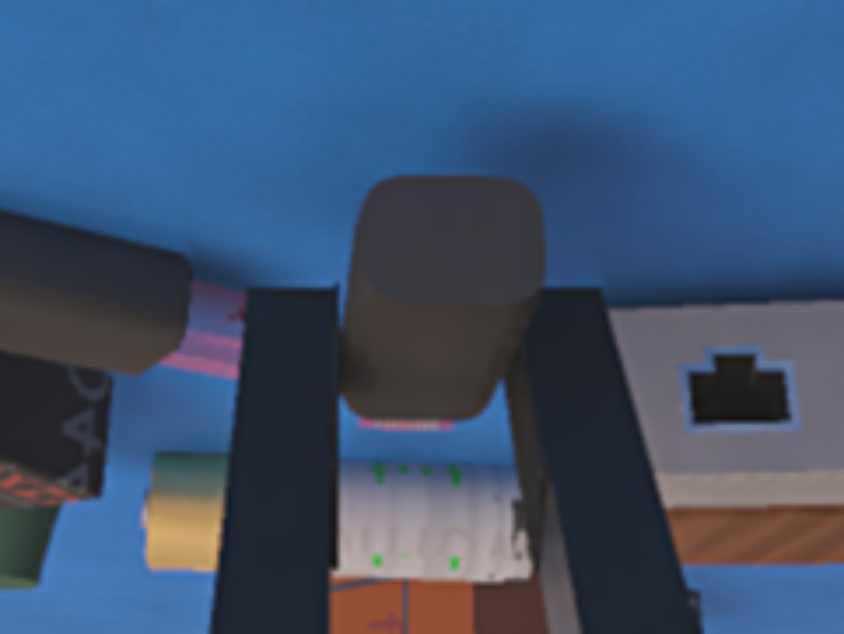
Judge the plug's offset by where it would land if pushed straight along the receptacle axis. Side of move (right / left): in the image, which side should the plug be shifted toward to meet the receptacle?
Right
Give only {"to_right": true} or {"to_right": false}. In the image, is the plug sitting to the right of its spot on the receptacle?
{"to_right": false}
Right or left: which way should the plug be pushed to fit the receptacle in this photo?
It should be pushed to the right.
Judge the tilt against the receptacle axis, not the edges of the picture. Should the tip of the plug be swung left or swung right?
It should be swung right.
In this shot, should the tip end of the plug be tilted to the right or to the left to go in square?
It should be tilted to the right.
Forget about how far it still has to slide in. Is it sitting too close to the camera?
Yes
